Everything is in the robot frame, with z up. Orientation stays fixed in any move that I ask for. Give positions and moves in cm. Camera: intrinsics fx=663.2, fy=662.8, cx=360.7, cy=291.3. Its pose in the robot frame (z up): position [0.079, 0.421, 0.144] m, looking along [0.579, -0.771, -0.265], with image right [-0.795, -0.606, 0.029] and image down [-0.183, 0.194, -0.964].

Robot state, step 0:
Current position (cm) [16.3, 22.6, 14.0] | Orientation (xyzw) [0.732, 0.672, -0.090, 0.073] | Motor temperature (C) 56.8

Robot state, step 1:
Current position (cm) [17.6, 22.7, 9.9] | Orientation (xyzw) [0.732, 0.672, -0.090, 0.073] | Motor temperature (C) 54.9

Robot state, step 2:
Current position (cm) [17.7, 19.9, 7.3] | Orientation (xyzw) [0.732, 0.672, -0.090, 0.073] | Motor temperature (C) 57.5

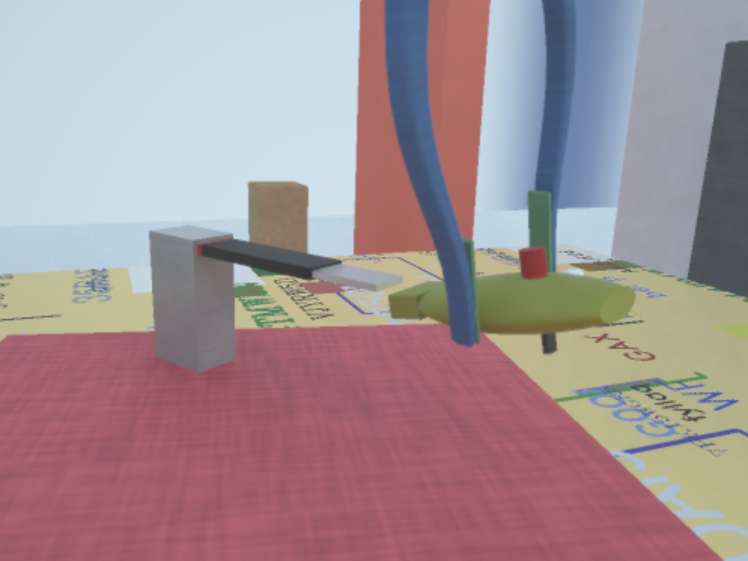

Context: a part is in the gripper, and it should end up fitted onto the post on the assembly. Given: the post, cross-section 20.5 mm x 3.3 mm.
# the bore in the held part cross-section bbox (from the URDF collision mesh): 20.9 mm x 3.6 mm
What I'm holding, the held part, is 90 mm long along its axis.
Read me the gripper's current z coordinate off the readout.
7.3

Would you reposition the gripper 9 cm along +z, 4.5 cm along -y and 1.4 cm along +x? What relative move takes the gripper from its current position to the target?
[1.4, -4.5, 9.0]

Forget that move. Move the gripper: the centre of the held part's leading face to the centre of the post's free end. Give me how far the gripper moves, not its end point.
[1.5, -0.7, 0.2]

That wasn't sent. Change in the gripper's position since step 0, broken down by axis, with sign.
[1.4, -2.7, -6.7]
